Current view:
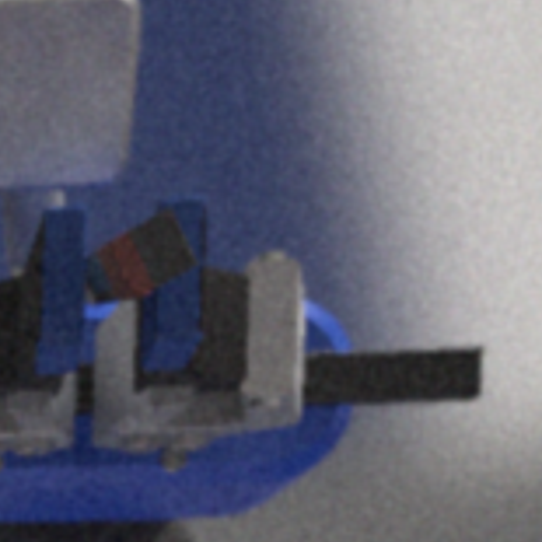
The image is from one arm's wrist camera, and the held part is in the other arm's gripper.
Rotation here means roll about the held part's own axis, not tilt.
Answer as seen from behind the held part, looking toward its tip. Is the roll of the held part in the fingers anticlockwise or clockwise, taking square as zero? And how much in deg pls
26.9 deg clockwise
